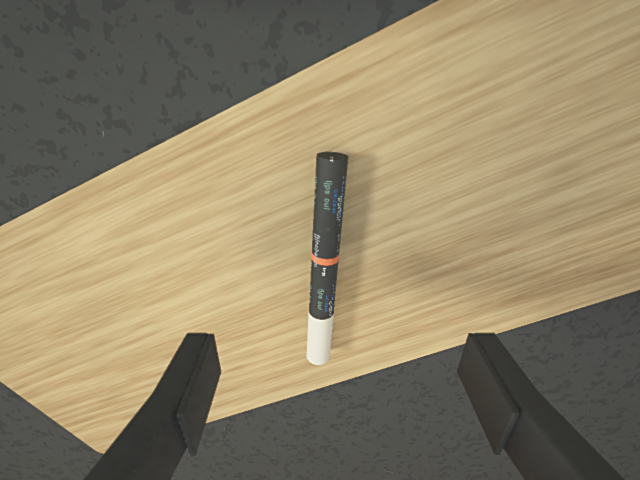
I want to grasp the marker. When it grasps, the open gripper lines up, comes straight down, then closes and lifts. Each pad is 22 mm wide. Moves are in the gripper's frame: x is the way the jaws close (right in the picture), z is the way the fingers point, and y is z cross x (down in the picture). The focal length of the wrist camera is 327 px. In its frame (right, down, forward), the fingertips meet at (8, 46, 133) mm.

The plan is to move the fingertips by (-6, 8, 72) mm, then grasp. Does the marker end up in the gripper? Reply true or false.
true
